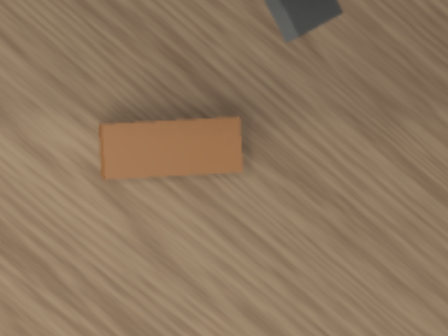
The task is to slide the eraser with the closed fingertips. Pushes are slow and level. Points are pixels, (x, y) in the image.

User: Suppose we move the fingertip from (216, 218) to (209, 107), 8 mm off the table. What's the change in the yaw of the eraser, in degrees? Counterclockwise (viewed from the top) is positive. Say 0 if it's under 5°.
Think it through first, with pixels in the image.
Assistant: In the image, it goes mostly up.
The center of mass is at (170, 148).
The push's line passes right of the center of mass.
Pushing up, right of the center of mass, turns it counterclockwise.
Answer: 54
